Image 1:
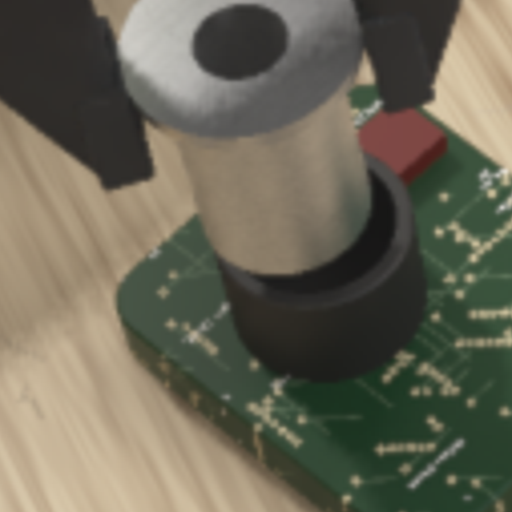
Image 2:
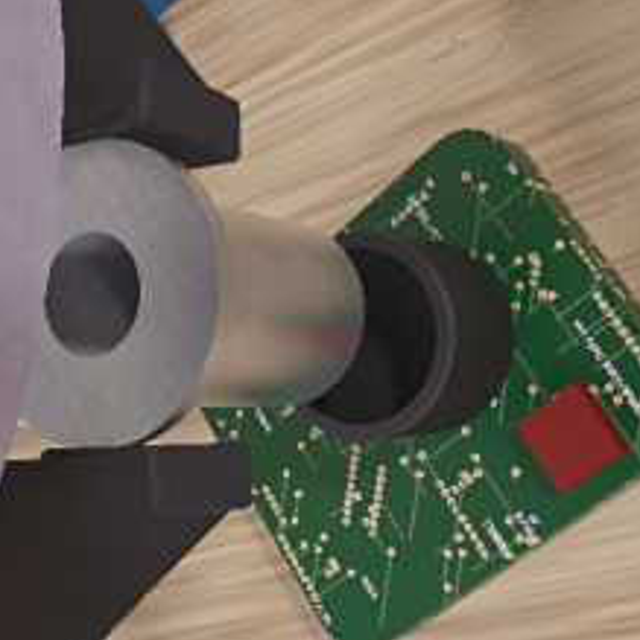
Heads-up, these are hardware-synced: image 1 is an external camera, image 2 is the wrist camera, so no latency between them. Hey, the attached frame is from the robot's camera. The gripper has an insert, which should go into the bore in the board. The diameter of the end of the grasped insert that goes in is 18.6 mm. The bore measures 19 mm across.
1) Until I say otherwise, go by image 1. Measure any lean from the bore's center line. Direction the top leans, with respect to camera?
Away from the camera.

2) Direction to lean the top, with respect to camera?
Toward the camera.

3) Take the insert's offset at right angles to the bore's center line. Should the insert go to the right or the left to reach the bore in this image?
The right

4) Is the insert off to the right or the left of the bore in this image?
The left

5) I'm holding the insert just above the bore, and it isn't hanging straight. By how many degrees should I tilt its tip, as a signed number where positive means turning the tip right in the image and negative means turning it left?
-2°

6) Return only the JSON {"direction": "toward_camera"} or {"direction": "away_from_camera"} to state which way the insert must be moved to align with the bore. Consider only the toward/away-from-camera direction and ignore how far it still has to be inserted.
{"direction": "away_from_camera"}
